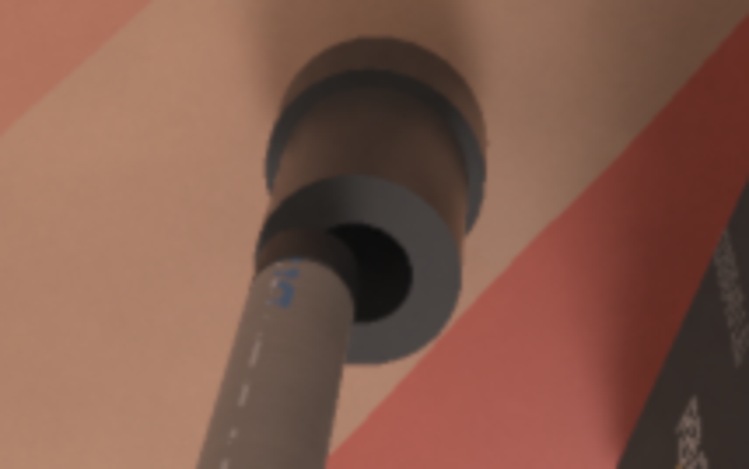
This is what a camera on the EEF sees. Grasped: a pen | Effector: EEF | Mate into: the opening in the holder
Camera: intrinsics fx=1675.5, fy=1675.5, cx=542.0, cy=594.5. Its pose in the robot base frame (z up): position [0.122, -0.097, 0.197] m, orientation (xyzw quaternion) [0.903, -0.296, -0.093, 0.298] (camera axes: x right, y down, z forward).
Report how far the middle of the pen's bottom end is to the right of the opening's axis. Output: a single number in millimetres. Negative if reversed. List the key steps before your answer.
Leading end at (309,271), opening at (358,274)
Gap along the axis ≈ 2.4 mm
Pushed straight in, it lands at (311,260)
Its miss has a component of 48.4 px to the left
Scale that way ≈ 9.76 px/mm
Offset = 48.4 / 9.76 = 5.0 mm
Answer: -5.0
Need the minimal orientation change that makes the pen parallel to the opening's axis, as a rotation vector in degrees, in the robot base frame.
[0, 0, 0]
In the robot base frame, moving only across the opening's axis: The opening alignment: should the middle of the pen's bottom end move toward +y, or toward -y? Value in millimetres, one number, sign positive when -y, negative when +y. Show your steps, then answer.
Move to the right ≈ 5.0 mm, along [0.63, -0.78, 0.00]
Move away from the viewer ≈ 0.2 mm, along [-0.78, -0.63, 0.00]
y: 5.0 × -0.78 + 0.2 × -0.63 = -4.0 mm
Answer: 4.0
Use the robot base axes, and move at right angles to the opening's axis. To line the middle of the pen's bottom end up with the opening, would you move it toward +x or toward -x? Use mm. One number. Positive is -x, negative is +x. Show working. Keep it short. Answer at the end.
Move to the right ≈ 5.0 mm, along [0.63, -0.78, 0.00]
Move away from the viewer ≈ 0.2 mm, along [-0.78, -0.63, 0.00]
x: 5.0 × 0.63 + 0.2 × -0.78 = 3.0 mm
Answer: -3.0
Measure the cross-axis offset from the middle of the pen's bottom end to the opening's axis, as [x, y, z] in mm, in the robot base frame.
[2.9, -4.0, 0.0]
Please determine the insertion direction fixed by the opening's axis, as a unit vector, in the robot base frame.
[0.00, 0.00, -1.00]
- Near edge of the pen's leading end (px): (316,233)
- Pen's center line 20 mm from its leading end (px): (286,365)
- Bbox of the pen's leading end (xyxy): [267, 232, 350, 308]
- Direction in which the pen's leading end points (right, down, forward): [-0.01, -0.59, 0.81]
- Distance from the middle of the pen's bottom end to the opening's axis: 5.0 mm
